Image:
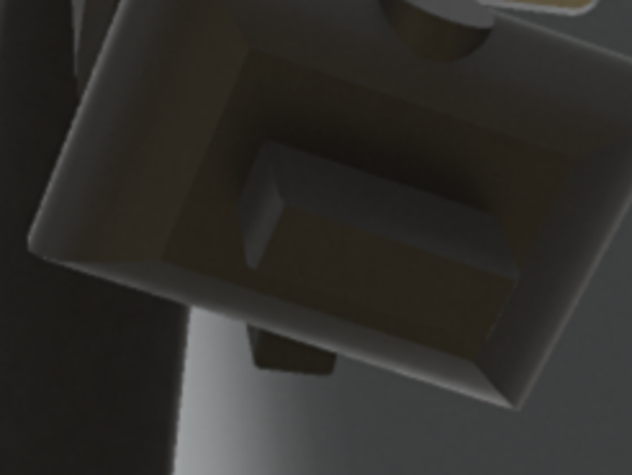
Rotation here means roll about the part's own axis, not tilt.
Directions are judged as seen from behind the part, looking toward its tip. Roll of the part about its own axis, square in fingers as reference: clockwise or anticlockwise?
Anticlockwise
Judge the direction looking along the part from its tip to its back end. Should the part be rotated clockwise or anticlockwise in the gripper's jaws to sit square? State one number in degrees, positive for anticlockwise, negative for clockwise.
12
